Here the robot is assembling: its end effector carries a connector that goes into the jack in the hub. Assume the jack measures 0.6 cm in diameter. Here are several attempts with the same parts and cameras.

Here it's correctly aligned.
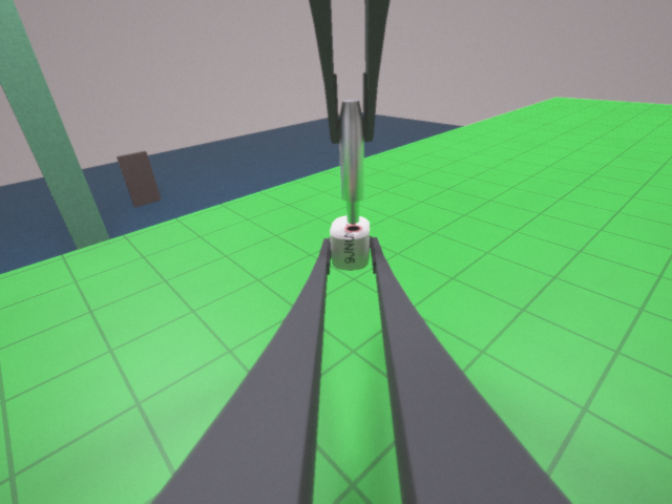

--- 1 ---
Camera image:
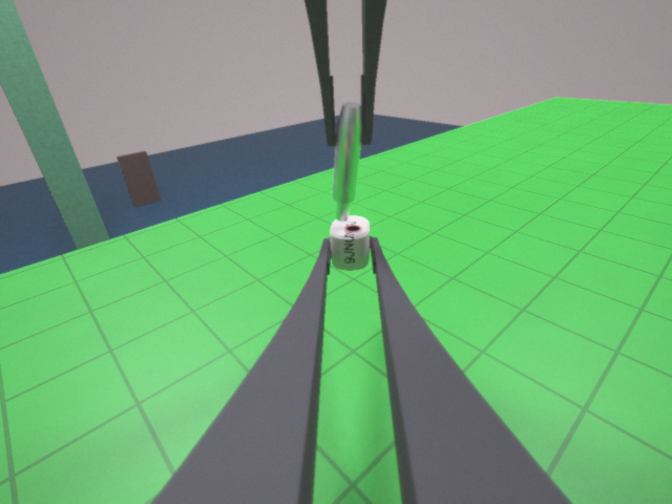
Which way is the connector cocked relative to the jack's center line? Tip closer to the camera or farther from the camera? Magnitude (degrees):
Farther, 11 degrees
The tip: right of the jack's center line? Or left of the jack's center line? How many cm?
Left, 0.48 cm
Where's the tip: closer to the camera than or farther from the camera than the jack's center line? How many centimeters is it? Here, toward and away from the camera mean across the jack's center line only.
Farther, 0.26 cm
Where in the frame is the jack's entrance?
(353,228)
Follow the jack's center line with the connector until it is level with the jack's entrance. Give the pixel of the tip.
(342,226)
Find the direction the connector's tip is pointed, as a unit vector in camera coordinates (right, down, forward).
[-0.06, 0.77, 0.64]

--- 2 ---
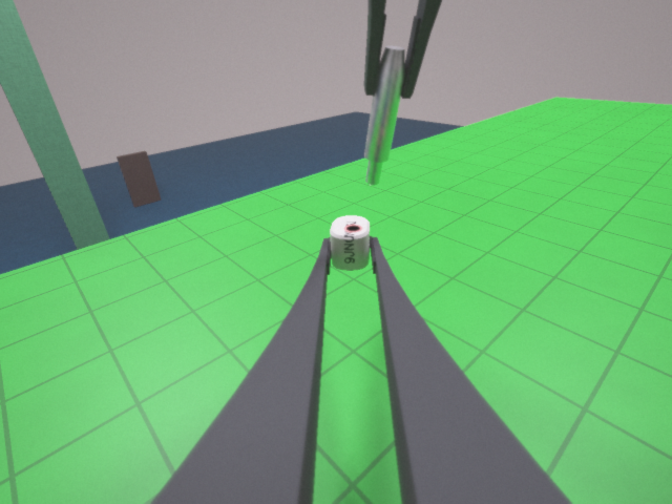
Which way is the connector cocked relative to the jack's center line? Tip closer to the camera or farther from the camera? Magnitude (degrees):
Farther, 9 degrees
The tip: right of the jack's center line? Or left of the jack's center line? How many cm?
Right, 0.77 cm
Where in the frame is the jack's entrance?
(353,228)
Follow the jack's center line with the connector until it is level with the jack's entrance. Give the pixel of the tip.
(371,227)
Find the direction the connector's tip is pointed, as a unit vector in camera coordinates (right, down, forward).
[-0.09, 0.78, 0.62]

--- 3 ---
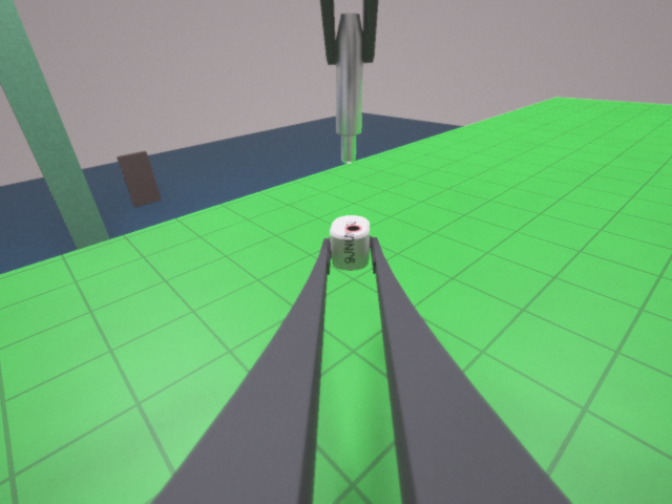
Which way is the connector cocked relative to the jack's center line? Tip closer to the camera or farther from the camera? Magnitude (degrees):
0 degrees
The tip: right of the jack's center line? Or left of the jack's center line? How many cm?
Left, 0.14 cm
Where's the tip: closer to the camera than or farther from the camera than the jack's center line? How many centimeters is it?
Closer, 0.03 cm
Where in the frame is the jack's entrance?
(353,228)
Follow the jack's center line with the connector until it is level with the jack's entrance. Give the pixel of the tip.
(350,228)
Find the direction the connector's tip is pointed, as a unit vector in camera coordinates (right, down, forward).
[0.00, 0.87, 0.49]

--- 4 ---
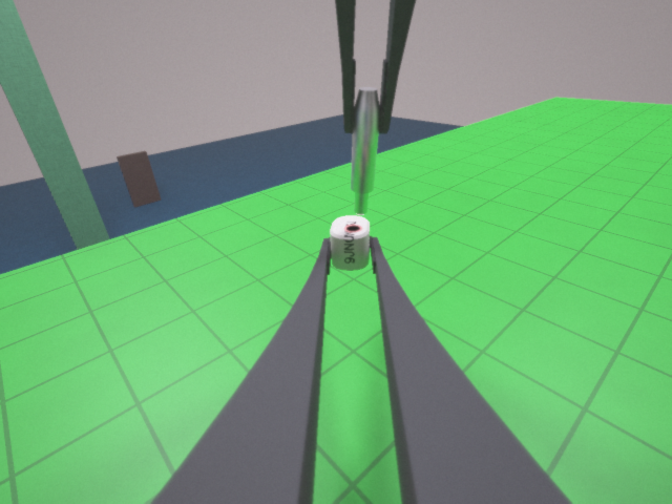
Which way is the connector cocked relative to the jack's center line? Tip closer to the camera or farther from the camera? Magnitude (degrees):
Farther, 6 degrees
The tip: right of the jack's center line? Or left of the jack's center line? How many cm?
Right, 0.31 cm
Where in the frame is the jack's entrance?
(353,228)
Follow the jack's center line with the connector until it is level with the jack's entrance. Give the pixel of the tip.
(360,228)
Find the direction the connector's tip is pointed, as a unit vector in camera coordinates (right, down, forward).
[-0.01, 0.82, 0.57]

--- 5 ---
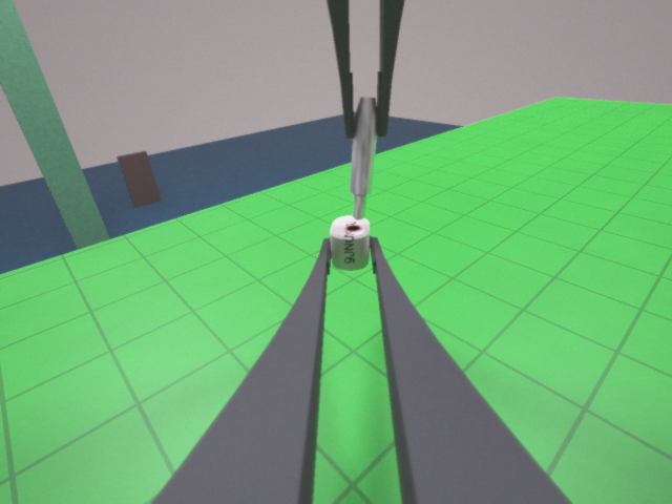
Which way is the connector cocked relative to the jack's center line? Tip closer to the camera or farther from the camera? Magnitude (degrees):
Closer, 10 degrees
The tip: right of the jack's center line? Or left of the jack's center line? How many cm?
Right, 0.23 cm
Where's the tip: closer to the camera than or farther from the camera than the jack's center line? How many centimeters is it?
Farther, 0.30 cm
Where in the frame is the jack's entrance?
(353,228)
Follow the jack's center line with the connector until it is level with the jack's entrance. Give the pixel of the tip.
(358,225)
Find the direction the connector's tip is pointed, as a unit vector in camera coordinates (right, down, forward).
[-0.05, 0.94, 0.33]

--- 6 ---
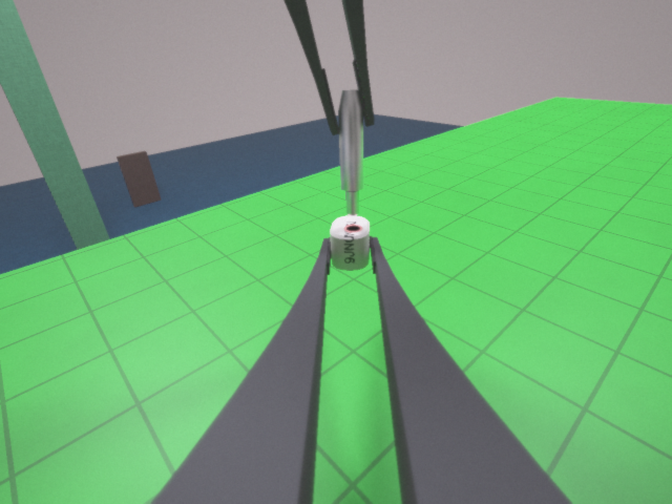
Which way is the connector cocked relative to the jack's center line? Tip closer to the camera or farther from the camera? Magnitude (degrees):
Closer, 6 degrees
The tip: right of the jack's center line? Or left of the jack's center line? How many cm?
Left, 0.02 cm
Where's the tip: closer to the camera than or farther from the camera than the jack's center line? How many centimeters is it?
Farther, 0.15 cm
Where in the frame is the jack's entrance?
(353,228)
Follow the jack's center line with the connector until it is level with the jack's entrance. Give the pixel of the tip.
(352,226)
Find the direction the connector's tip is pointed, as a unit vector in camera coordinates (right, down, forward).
[0.04, 0.92, 0.40]

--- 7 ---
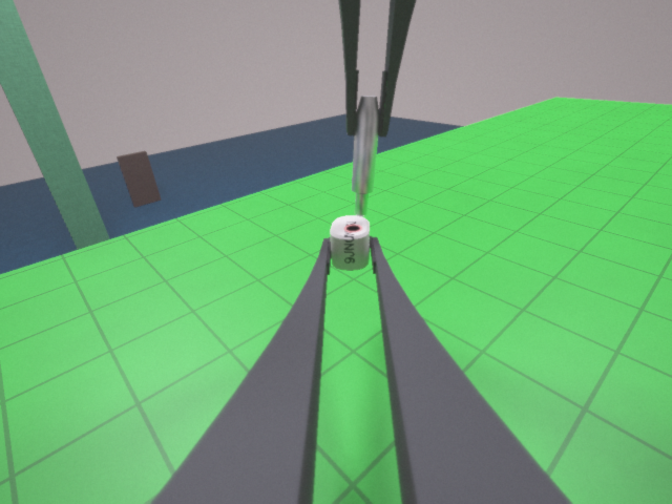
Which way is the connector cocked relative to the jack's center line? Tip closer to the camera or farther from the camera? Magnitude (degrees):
Closer, 3 degrees
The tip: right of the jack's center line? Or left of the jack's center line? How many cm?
Right, 0.31 cm
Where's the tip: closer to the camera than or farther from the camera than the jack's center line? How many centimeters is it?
Farther, 0.69 cm
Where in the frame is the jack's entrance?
(353,228)
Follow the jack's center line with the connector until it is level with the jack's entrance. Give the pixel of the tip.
(360,221)
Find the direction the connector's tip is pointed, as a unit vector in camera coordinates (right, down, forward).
[-0.04, 0.89, 0.45]
